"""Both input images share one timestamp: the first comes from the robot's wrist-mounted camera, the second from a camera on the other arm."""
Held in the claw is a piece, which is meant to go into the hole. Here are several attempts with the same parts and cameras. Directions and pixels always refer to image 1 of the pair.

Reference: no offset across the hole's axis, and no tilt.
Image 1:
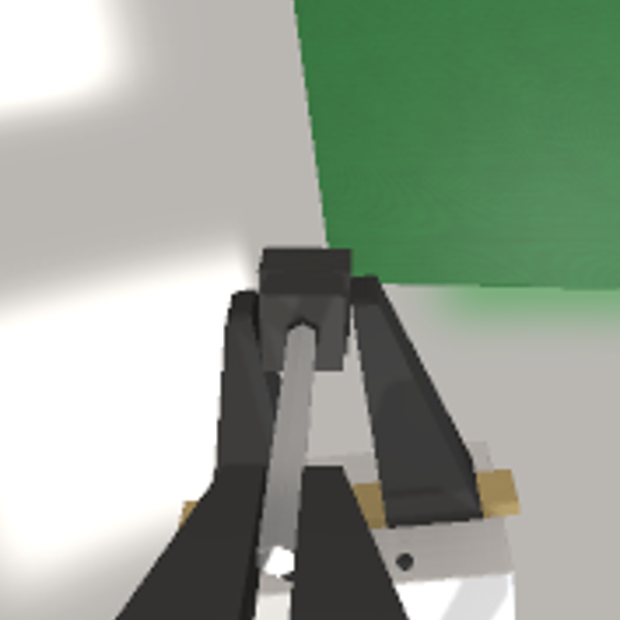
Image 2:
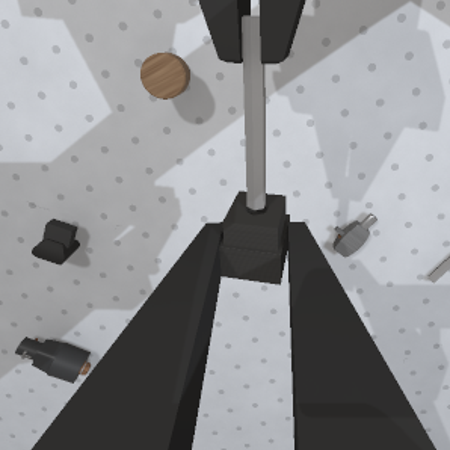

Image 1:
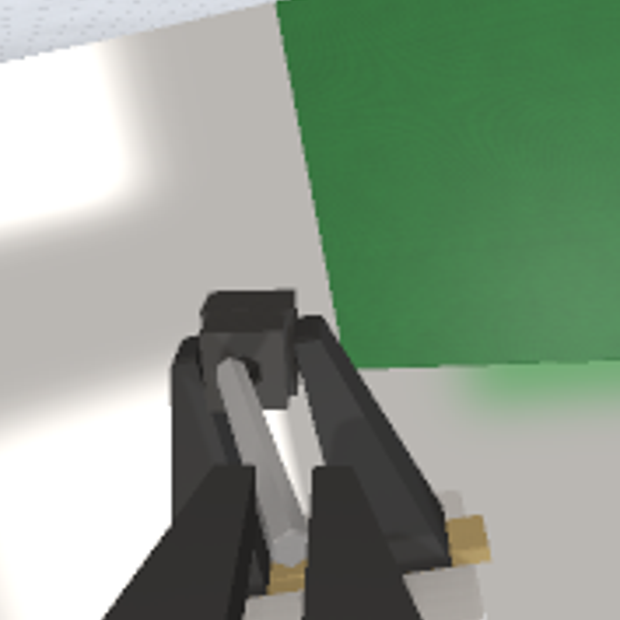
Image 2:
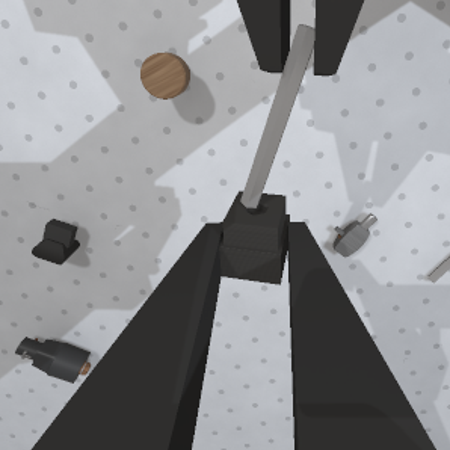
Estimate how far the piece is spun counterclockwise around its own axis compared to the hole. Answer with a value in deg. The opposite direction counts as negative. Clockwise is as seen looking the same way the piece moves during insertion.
-3.4
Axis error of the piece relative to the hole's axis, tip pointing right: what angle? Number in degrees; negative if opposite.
-15.8
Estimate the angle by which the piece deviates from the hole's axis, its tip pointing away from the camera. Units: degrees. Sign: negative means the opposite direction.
7.0
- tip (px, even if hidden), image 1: (230, 371)
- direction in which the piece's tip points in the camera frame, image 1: [-0.30, -0.29, 0.91]

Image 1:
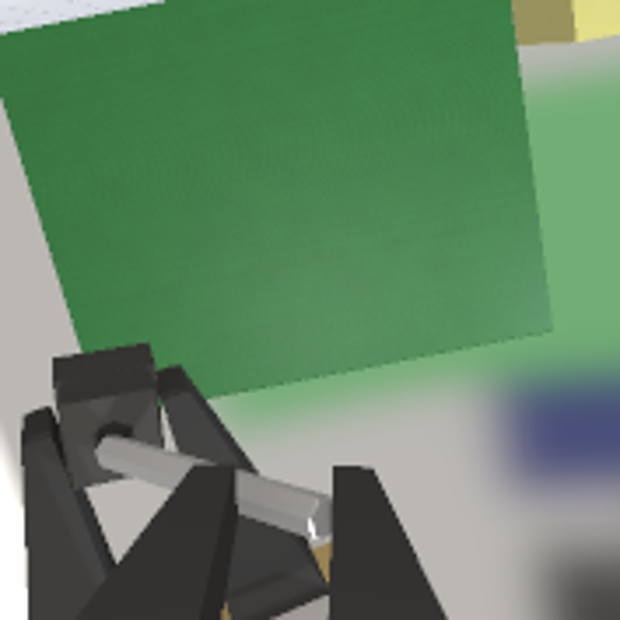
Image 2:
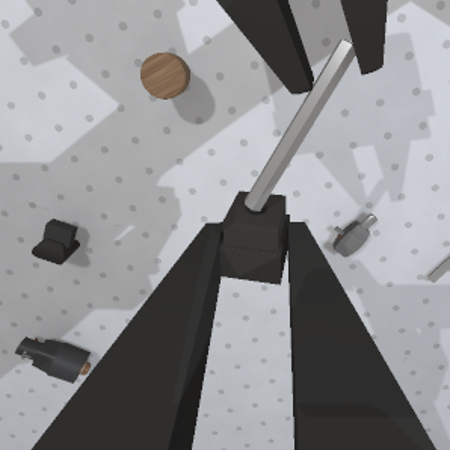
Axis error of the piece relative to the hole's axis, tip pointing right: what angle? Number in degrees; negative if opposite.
-27.7
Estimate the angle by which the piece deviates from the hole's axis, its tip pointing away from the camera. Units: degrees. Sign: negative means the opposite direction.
12.6
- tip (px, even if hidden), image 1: (109, 450)
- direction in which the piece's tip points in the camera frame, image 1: [-0.74, 0.01, 0.67]

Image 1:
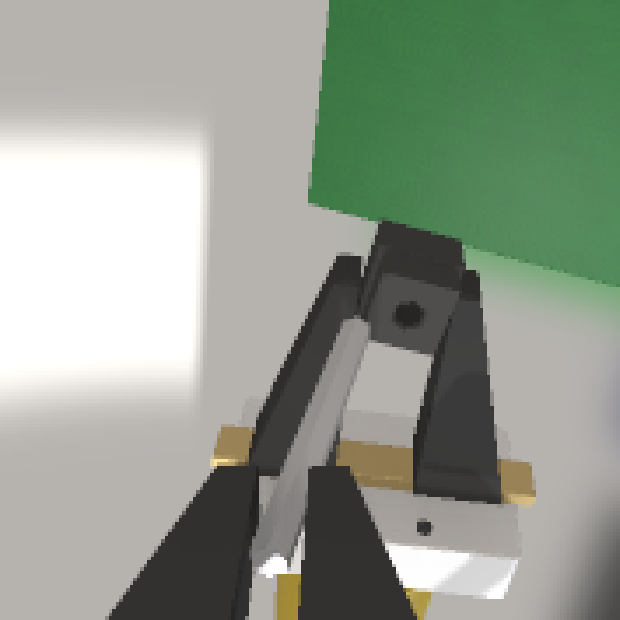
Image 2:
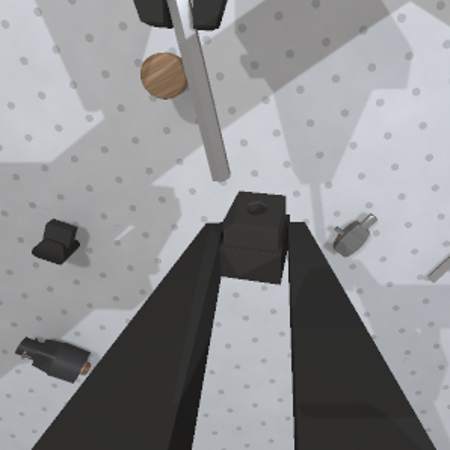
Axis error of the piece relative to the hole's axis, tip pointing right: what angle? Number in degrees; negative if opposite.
9.4
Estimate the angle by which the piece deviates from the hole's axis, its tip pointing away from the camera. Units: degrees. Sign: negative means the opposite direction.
2.4
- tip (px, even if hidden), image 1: (356, 328)
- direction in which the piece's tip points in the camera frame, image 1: [0.21, -0.48, 0.85]

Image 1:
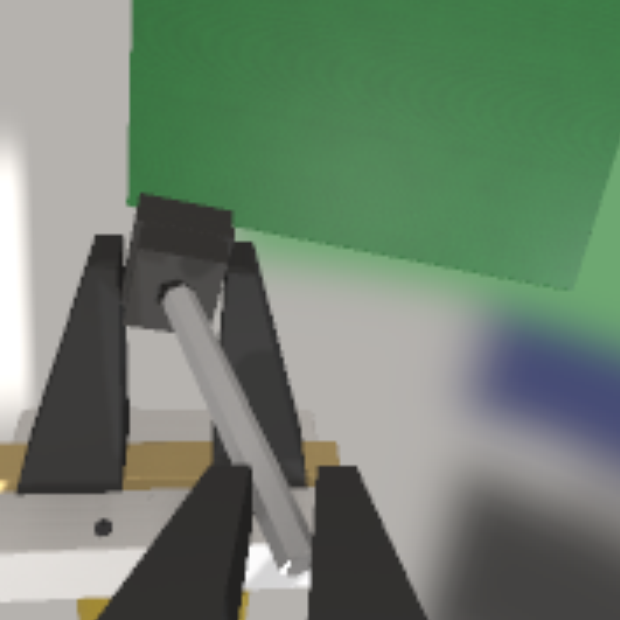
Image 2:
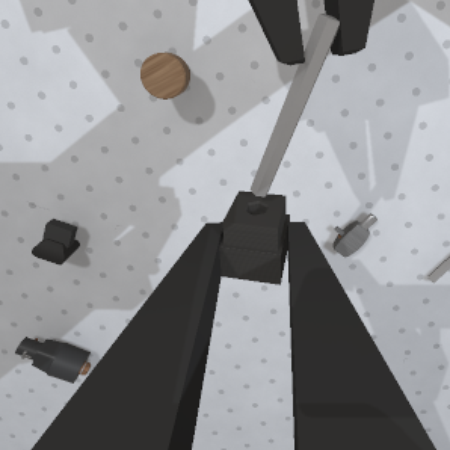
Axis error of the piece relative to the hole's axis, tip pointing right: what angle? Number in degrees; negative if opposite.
-18.9
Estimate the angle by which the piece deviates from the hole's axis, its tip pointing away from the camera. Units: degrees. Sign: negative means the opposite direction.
-8.4
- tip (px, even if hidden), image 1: (177, 296)
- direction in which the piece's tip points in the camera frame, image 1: [-0.45, -0.62, 0.64]
